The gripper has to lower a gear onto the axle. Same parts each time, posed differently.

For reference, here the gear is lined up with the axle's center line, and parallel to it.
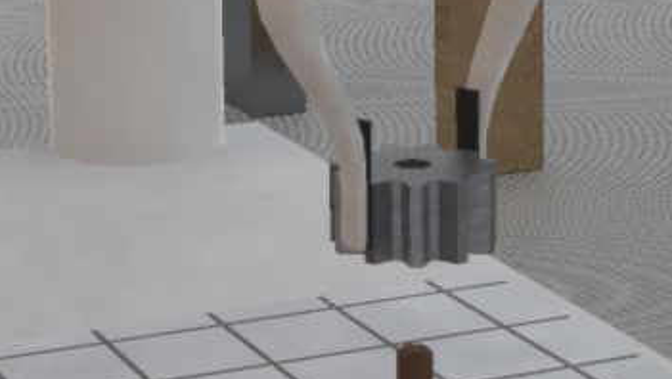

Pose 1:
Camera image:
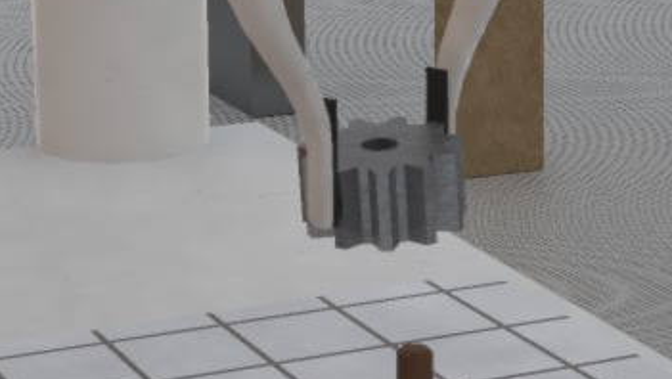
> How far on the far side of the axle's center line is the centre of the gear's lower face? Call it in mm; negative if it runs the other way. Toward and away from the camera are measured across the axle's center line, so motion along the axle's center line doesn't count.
+6.1
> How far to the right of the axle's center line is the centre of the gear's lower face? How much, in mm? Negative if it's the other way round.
-6.5

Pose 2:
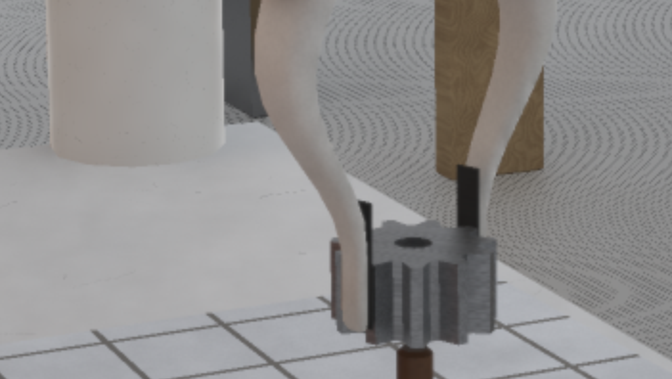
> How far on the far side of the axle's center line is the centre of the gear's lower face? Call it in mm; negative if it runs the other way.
+0.1
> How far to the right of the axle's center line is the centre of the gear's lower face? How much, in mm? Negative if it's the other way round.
0.0

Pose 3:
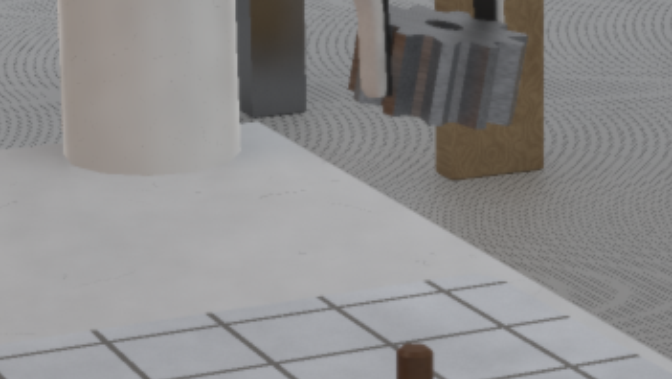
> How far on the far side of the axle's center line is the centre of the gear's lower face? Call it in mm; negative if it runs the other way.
+1.3
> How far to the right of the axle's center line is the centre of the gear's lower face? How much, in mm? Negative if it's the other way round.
+4.1

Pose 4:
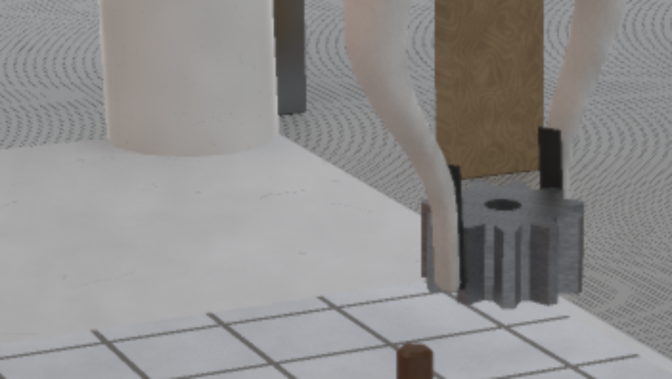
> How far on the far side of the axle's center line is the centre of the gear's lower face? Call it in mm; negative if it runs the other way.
+16.8
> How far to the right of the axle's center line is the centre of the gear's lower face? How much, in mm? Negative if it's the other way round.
+19.9

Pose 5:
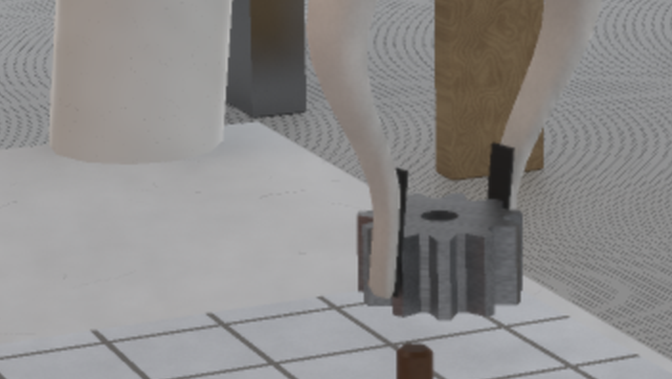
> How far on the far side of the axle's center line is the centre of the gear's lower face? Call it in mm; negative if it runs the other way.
+5.6
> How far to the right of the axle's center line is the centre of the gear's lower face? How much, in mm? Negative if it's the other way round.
+6.0

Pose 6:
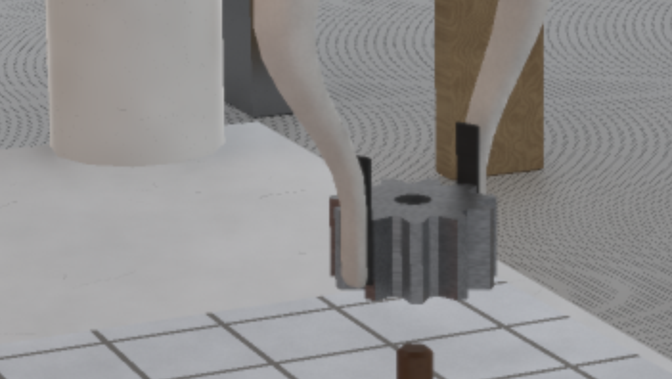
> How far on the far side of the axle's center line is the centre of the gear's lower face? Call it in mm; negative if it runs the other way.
0.0
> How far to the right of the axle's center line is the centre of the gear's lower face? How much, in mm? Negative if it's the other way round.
-0.1

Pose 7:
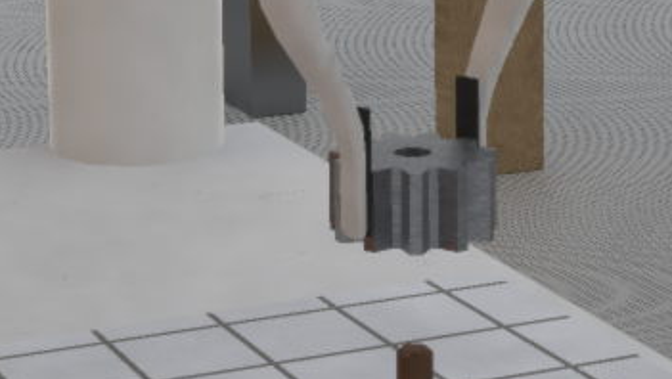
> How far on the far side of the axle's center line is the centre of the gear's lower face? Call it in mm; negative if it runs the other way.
0.0
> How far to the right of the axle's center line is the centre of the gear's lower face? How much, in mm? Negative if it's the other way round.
0.0
